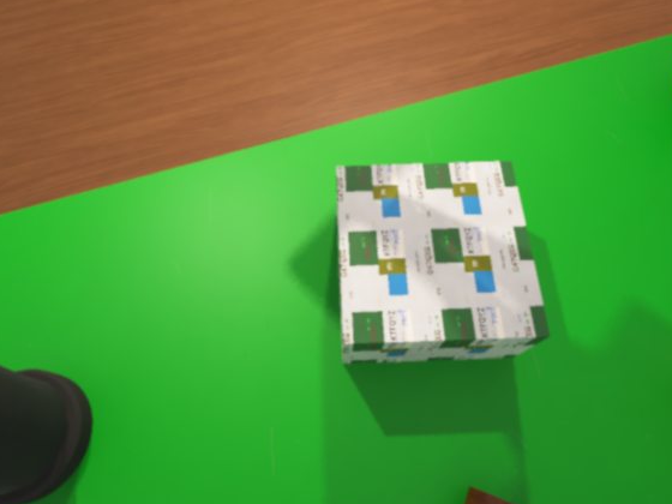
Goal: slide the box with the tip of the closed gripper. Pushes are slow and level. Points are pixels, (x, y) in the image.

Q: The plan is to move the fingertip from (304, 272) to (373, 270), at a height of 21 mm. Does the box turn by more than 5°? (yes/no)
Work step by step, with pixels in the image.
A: In the image, it goes mostly right.
The center of mass is at (426, 263). Projected to the push's height, it's at (423, 270).
The push's line passes through the center of mass.
Pushing right, through the center of mass, slides it with almost no turn.
Answer: no
